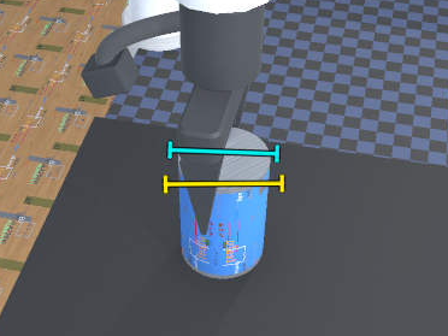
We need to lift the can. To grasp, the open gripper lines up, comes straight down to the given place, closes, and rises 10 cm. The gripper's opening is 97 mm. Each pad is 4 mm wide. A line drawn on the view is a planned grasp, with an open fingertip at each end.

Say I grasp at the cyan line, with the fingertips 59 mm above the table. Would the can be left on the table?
Yes.
